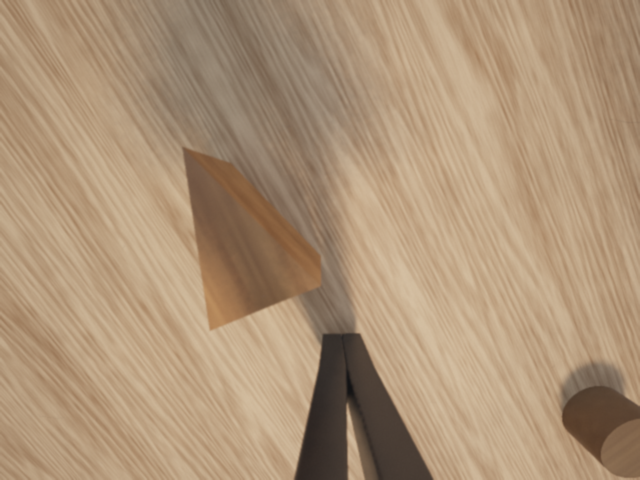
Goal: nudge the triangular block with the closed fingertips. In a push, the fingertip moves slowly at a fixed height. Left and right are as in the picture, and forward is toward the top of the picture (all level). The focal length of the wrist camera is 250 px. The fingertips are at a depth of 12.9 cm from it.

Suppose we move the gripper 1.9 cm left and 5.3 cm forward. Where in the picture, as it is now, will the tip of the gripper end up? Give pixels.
[304, 247]

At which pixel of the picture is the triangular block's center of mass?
[255, 245]

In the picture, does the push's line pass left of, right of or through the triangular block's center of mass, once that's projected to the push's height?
Right of it

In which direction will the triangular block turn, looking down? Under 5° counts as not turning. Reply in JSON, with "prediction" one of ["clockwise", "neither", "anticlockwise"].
{"prediction": "anticlockwise"}

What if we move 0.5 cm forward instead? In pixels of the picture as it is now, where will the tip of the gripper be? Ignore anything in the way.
[341, 339]

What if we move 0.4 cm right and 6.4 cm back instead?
[346, 451]

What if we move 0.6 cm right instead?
[353, 348]
